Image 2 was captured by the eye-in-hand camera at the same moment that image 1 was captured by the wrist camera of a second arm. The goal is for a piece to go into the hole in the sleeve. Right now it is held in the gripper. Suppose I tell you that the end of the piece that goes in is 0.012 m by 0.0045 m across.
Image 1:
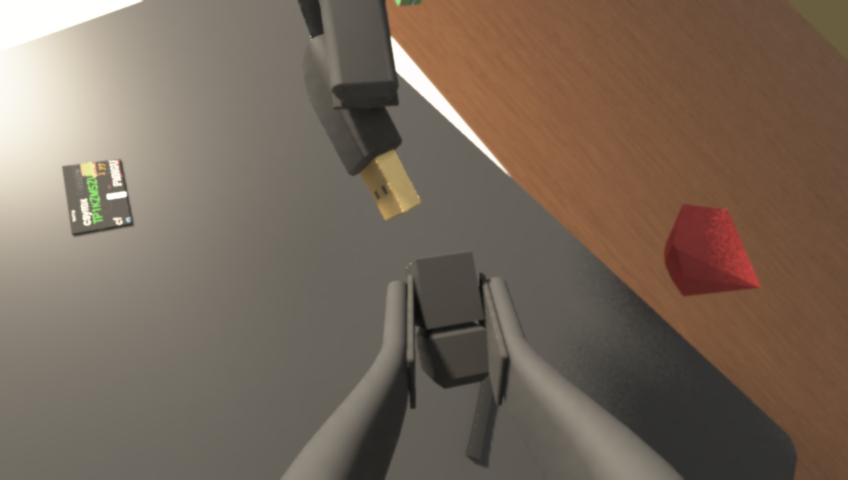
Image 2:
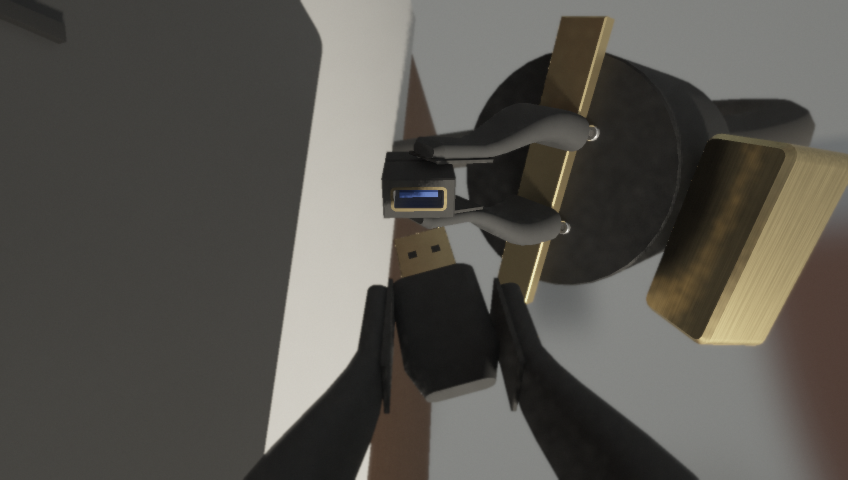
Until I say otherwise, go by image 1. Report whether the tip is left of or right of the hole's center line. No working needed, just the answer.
Left
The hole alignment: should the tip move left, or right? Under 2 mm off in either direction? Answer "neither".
Right
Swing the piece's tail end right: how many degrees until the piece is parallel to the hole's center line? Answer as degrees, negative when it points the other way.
18.8
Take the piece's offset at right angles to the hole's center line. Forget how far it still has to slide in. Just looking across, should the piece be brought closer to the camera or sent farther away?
farther away
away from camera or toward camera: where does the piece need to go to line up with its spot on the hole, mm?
away from camera, 1 mm
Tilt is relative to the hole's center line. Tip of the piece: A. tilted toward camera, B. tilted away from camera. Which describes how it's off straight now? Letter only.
B
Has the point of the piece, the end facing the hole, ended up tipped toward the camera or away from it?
Away from it
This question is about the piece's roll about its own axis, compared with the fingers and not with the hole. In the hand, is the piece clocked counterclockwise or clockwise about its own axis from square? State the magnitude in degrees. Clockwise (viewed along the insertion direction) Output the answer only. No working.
Counterclockwise, 9.8 deg
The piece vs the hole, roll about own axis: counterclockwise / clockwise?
Counterclockwise
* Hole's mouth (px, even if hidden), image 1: (434, 259)
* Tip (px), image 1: (402, 212)
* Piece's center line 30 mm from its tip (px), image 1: (332, 79)
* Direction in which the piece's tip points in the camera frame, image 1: [0.46, 0.88, 0.11]
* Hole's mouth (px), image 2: (418, 199)
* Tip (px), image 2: (420, 238)
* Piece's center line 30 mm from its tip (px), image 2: (452, 360)
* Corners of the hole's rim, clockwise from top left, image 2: (393, 190), (444, 189), (443, 208), (394, 208)
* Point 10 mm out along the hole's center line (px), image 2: (419, 217)
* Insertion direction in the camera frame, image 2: [-0.02, -0.50, 0.87]
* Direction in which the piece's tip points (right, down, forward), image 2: [-0.21, -0.76, 0.61]
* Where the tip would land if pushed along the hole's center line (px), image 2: (419, 217)
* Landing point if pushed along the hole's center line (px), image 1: (410, 262)
